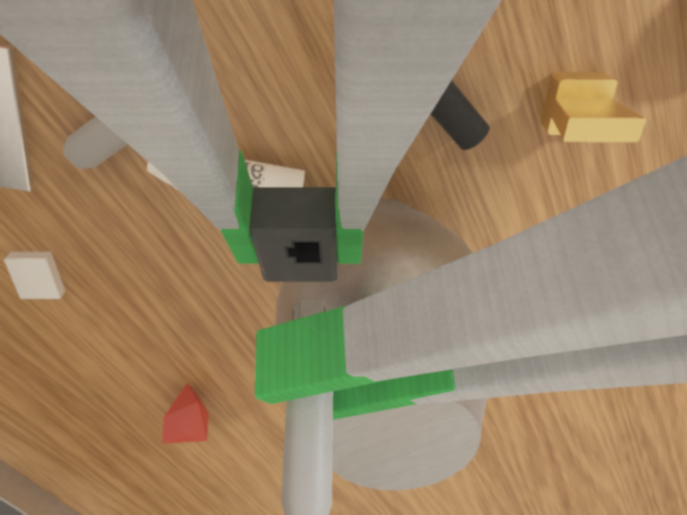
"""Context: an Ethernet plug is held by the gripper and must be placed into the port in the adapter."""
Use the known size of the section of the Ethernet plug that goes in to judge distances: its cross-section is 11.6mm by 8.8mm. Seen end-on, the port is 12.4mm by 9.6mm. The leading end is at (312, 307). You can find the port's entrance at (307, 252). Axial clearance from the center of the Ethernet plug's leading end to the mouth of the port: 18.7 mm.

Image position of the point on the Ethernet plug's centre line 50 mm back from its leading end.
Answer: (307, 501)
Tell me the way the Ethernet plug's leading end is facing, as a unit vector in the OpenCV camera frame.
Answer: [0.00, -0.88, 0.48]
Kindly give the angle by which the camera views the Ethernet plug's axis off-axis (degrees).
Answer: 66.6°
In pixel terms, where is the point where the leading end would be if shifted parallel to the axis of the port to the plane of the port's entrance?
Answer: (314, 249)
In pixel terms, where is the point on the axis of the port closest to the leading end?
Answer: (305, 309)
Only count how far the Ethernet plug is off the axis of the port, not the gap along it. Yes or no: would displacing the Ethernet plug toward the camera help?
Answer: No
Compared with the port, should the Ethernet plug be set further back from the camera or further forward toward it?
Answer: Further back
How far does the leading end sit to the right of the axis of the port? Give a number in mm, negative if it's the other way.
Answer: 2
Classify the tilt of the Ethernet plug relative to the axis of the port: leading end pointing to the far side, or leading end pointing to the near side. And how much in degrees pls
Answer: near side, 0.8°
